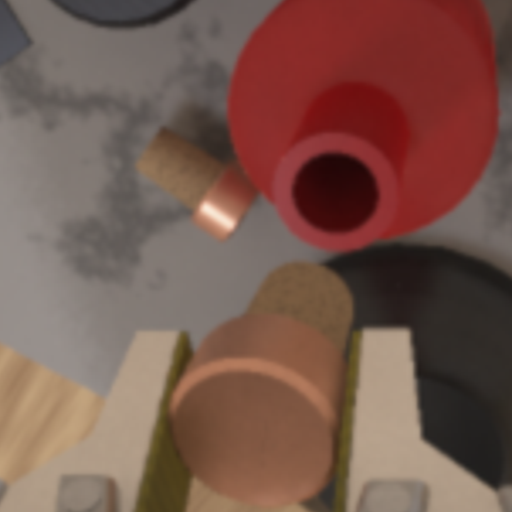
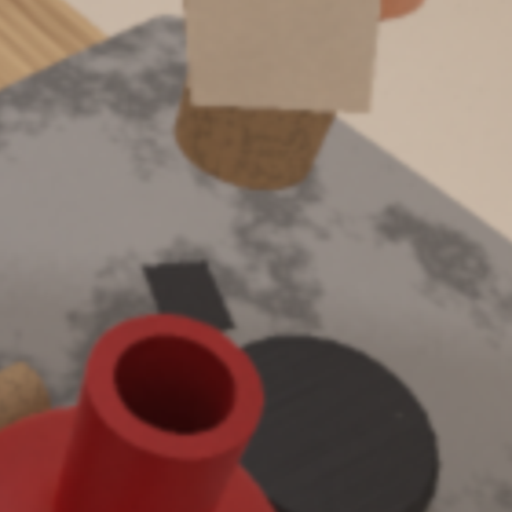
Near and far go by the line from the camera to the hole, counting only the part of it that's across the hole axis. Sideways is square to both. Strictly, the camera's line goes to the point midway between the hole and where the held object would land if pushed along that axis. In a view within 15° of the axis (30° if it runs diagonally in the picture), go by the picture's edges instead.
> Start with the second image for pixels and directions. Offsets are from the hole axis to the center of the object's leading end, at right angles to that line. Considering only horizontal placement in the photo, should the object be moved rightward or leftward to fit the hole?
It should be moved rightward.
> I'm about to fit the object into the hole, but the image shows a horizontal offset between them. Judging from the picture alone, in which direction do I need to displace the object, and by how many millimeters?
Right, 1.8 mm.
